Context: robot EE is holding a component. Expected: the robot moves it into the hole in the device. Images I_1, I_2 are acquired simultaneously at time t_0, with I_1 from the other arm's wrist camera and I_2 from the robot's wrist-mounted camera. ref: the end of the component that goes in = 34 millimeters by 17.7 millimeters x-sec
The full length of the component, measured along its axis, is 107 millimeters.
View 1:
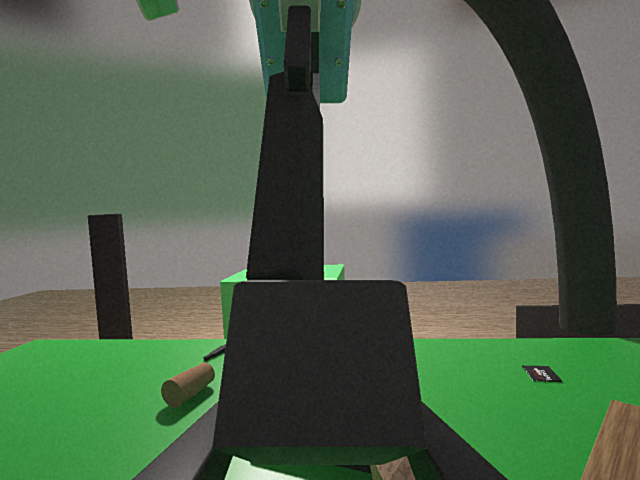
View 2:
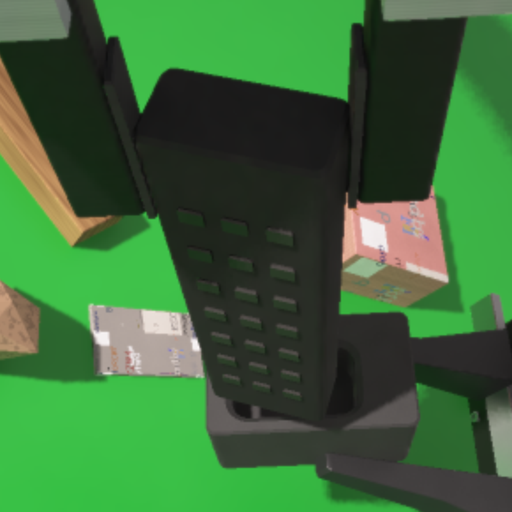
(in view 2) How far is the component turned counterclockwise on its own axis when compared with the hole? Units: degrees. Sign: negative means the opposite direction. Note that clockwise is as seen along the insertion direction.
-18
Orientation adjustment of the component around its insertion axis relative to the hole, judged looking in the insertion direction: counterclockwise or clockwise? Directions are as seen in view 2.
counterclockwise
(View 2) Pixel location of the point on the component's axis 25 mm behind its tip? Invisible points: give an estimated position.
(270, 344)
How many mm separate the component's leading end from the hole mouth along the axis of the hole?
16.0 mm
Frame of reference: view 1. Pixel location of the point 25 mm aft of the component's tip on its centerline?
(290, 236)
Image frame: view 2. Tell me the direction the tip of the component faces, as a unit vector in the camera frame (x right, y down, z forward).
[0.04, 0.44, 0.90]
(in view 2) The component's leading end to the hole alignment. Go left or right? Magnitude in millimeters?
Right, 5.8 mm
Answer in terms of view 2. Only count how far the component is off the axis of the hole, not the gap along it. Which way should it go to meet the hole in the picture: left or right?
Right
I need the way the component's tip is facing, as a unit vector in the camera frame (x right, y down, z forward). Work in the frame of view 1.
[0.00, 0.84, -0.54]
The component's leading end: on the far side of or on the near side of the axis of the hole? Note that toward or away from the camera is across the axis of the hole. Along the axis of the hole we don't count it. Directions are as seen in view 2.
Near side
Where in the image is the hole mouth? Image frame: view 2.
(293, 379)
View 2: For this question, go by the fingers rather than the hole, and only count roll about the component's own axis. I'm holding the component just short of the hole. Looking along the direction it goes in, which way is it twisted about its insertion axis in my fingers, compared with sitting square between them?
Clockwise
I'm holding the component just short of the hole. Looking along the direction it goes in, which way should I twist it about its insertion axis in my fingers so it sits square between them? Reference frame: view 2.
Counterclockwise
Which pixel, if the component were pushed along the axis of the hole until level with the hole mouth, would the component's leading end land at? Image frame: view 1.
(285, 340)
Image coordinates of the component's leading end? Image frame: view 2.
(274, 383)
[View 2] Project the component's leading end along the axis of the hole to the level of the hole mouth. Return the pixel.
(277, 404)
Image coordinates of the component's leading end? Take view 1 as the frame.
(287, 295)
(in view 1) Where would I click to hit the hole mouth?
(310, 334)
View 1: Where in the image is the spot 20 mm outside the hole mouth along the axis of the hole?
(311, 278)
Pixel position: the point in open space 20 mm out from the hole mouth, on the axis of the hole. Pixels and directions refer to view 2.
(291, 351)
